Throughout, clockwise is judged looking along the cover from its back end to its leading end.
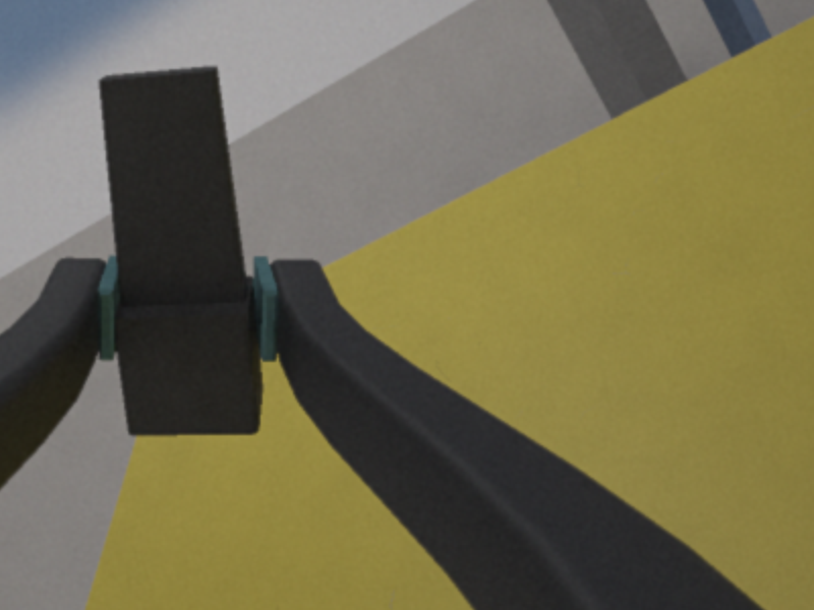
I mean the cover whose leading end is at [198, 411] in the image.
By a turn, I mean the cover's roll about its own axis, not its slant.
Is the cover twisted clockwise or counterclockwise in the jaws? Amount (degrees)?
clockwise, 8°
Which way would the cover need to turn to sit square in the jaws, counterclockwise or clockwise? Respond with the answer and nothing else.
counterclockwise
